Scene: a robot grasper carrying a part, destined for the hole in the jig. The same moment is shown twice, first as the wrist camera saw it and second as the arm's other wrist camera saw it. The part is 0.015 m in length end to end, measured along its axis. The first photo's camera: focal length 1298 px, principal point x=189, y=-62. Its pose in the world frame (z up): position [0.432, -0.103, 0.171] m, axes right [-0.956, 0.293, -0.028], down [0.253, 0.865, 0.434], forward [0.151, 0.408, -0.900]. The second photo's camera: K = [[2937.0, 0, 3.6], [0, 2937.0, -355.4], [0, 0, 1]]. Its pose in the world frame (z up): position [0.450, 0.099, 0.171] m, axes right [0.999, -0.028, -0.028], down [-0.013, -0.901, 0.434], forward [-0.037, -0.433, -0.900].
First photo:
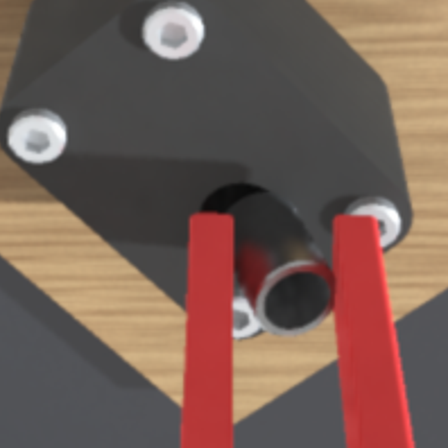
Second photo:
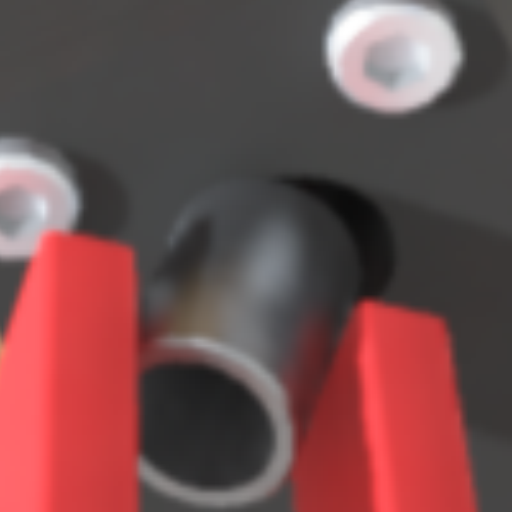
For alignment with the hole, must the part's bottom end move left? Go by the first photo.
Yes

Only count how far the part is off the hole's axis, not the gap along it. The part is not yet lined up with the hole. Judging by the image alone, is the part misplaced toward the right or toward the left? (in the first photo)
Toward the right

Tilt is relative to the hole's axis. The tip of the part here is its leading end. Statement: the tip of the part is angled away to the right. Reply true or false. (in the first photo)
false

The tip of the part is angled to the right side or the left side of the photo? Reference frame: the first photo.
It is angled to the left side.
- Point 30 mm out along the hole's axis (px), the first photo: x=243, y=395
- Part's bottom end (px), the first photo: x=258, y=228
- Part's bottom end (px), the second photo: x=266, y=259

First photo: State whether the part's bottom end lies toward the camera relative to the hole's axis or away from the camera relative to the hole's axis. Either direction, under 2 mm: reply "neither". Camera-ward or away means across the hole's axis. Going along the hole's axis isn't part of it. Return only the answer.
neither
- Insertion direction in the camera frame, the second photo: [0.03, -0.43, 0.90]
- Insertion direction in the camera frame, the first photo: [0.03, -0.43, 0.90]
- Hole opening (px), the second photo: x=299, y=255
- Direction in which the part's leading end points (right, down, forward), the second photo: [0.31, -0.39, 0.86]
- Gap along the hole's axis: 2 mm
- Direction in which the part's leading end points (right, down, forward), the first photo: [-0.25, -0.37, 0.89]
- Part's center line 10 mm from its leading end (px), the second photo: x=221, y=370
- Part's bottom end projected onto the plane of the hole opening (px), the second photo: x=264, y=241
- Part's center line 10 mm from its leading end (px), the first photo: x=283, y=276
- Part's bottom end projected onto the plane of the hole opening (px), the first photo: x=258, y=220
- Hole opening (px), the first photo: x=241, y=217

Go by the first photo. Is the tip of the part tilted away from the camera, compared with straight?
Yes
